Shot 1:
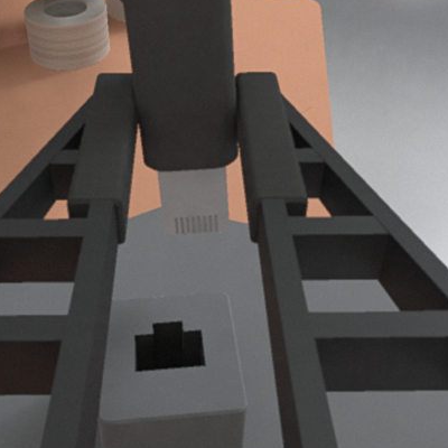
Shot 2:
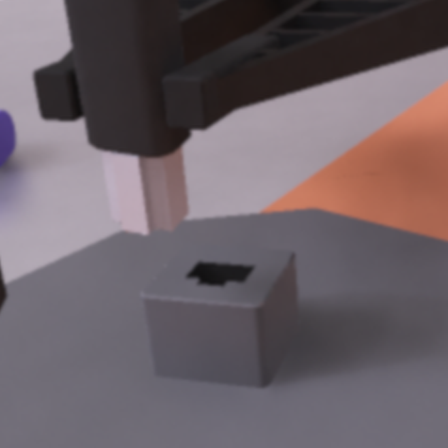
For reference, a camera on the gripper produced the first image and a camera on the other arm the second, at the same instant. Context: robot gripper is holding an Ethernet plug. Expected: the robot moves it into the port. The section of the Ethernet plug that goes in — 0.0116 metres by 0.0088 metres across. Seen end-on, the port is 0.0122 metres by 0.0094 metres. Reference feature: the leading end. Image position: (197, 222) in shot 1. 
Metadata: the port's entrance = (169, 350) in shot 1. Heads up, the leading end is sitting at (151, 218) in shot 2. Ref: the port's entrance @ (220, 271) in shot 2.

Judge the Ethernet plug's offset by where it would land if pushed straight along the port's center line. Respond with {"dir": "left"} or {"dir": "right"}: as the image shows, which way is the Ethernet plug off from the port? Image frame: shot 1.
{"dir": "right"}

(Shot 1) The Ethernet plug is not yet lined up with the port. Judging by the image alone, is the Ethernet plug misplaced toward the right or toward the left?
Toward the right

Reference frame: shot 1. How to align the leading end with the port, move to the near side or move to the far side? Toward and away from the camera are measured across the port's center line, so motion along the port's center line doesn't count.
near side

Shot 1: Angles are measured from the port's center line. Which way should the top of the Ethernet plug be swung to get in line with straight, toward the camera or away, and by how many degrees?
Toward the camera, 6°

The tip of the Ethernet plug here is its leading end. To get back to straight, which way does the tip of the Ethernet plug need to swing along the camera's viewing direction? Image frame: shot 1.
Away from the camera

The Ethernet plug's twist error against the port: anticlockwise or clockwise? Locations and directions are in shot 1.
The twist error is clockwise.

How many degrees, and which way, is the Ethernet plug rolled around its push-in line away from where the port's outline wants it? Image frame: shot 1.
5° clockwise.

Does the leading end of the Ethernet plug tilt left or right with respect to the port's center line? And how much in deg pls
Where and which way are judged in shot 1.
right, 4 degrees

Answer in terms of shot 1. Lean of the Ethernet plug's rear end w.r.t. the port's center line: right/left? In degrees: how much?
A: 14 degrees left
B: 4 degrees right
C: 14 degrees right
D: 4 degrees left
D
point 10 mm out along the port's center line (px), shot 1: (168, 313)
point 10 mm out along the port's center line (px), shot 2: (215, 225)
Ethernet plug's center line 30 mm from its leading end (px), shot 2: (128, 53)
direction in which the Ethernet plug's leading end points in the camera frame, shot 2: [0.01, 0.84, 0.55]
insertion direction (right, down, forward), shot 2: [0.04, 0.90, 0.43]
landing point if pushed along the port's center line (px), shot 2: (162, 302)
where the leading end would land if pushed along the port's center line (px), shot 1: (196, 285)
